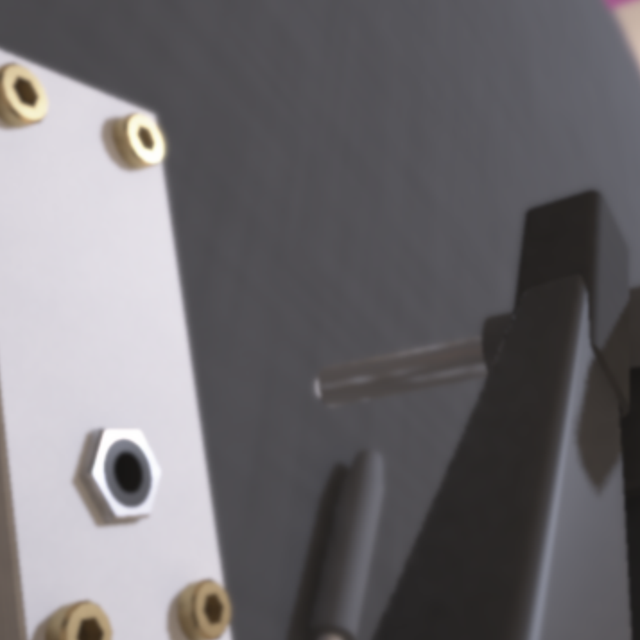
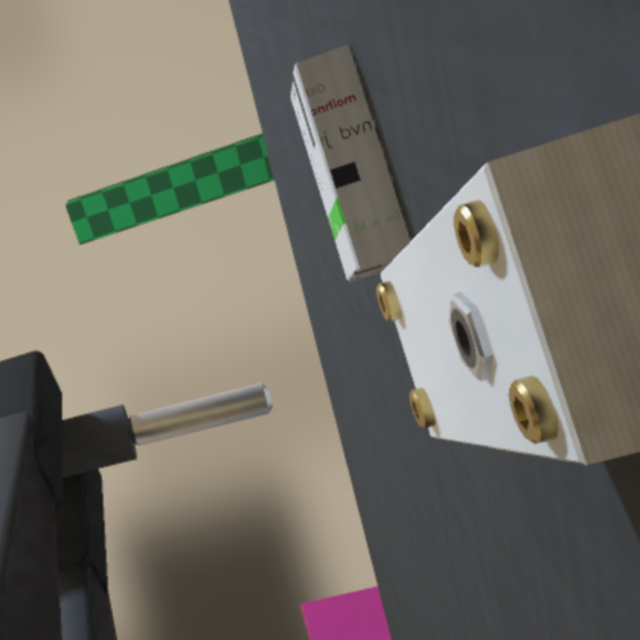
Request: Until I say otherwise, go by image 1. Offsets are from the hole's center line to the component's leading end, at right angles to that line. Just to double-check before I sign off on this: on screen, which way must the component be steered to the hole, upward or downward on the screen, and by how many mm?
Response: Downward, 2.8 mm

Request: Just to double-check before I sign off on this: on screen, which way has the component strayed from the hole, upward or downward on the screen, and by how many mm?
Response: Upward, 2.8 mm

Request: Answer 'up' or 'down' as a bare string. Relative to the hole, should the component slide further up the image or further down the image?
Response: down

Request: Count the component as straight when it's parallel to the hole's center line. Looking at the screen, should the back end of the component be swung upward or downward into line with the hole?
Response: upward
